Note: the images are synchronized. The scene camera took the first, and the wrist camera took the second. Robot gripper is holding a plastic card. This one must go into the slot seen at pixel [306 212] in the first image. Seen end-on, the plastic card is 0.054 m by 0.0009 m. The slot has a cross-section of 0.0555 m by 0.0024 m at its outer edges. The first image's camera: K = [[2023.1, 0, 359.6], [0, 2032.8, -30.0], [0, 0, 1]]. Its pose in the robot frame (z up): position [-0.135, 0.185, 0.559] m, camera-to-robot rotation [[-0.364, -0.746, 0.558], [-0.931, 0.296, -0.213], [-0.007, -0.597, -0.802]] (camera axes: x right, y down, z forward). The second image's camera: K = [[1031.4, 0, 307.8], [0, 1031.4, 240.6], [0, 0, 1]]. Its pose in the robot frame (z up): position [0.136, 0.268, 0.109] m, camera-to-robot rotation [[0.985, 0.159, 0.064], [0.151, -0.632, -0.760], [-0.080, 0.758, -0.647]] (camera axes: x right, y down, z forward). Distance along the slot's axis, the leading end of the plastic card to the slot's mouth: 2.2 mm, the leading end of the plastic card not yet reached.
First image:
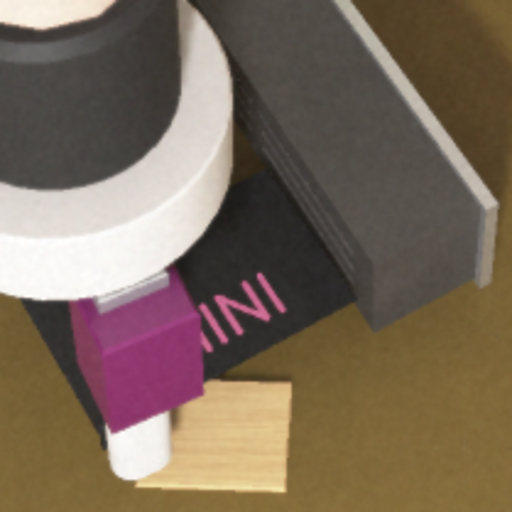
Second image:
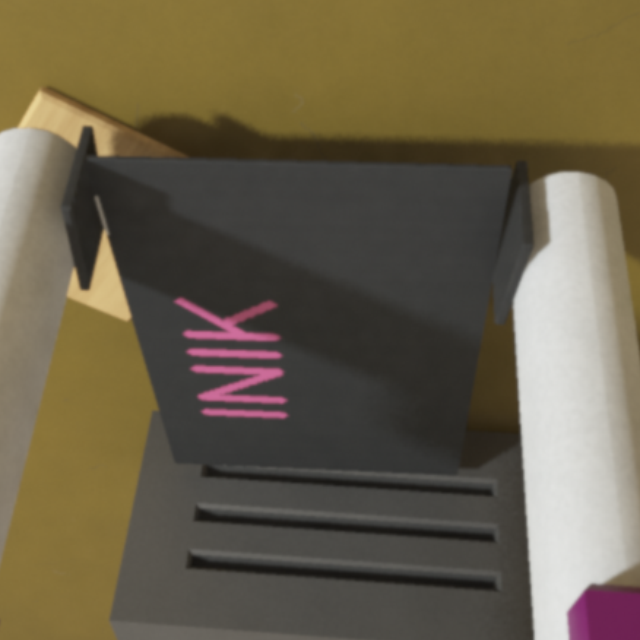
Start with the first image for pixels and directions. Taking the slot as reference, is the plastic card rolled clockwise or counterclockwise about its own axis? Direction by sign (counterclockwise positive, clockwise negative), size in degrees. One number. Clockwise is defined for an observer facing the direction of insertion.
1
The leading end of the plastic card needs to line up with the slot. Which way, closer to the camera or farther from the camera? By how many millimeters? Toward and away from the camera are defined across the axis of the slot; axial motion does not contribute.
farther, 2.4 mm
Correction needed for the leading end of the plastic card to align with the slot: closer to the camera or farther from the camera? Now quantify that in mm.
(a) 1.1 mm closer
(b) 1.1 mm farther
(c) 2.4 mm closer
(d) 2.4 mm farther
d
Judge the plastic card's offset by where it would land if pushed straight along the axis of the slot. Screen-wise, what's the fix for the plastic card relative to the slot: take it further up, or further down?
Take it further up on the screen.
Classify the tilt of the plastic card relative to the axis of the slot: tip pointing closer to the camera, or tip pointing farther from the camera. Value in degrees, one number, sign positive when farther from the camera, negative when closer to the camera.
2
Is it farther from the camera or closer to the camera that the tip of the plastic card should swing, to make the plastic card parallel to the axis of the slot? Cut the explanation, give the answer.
closer
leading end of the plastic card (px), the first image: [310, 232]
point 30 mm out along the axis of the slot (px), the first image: [221, 257]
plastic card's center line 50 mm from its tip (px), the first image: [167, 308]
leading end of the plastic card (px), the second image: [315, 467]
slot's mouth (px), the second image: [348, 478]
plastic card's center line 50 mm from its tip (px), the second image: [305, 321]
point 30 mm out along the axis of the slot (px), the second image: [351, 394]
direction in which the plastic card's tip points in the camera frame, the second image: [0.03, 0.62, 0.78]
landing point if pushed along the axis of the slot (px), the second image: [315, 473]
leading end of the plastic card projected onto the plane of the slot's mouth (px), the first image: [317, 229]
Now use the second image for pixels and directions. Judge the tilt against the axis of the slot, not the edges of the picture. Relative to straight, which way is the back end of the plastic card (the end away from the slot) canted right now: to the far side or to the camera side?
Camera side
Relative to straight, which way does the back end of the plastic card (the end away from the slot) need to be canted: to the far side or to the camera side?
Far side
